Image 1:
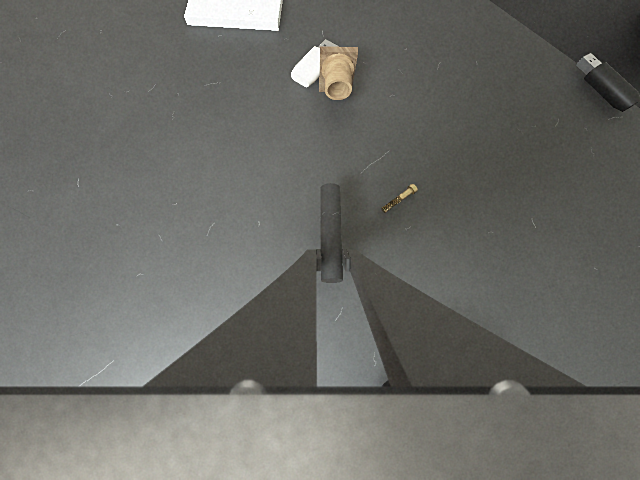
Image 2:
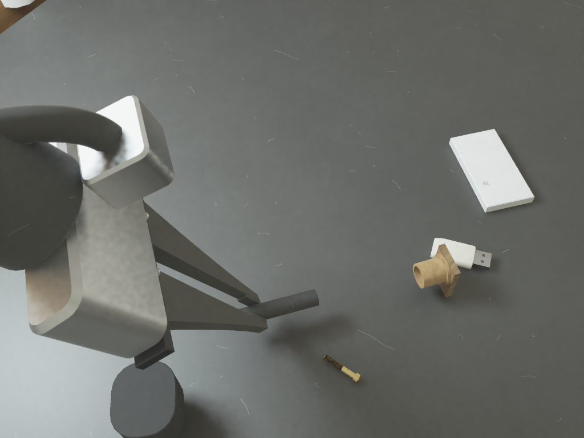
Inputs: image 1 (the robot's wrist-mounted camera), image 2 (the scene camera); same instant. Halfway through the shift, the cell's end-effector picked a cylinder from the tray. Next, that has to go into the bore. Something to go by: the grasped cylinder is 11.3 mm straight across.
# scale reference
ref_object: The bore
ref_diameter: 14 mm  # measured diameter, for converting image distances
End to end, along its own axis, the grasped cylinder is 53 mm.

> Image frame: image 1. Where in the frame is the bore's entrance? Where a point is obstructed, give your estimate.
(338, 90)

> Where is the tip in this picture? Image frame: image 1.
(330, 188)

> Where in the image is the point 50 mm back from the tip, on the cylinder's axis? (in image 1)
(331, 274)

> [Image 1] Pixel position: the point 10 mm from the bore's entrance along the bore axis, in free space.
(338, 102)

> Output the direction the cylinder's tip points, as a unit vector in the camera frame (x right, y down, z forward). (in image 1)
[0.00, -0.93, 0.36]

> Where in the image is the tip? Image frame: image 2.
(316, 297)

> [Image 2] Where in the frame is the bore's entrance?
(418, 276)

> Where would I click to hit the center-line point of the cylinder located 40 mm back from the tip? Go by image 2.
(257, 312)

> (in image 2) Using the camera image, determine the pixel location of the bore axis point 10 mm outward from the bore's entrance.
(404, 280)

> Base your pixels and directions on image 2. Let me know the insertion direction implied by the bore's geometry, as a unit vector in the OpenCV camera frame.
[0.95, -0.27, 0.14]

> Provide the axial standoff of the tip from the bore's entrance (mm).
70.1 mm

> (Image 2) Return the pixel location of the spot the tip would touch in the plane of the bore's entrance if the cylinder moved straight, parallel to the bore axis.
(414, 267)

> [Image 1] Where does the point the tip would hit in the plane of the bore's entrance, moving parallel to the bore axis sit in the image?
(328, 89)

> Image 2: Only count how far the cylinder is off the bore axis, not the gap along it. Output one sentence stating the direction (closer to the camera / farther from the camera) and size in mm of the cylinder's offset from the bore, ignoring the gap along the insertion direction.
The cylinder is 2.5 mm farther from the camera.

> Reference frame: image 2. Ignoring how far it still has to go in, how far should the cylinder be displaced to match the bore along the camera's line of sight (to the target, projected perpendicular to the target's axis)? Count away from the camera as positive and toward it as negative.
-2.5 mm

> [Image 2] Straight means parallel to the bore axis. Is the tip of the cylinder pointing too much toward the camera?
No

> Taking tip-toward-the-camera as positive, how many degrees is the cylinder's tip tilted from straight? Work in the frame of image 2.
-3 degrees

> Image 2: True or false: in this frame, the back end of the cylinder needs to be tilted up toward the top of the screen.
False

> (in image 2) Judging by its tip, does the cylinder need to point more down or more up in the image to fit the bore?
up

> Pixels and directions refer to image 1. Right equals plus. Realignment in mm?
6.6 mm

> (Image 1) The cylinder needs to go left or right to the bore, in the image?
Right

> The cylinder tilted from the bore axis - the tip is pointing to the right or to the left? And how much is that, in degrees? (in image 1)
0 degrees
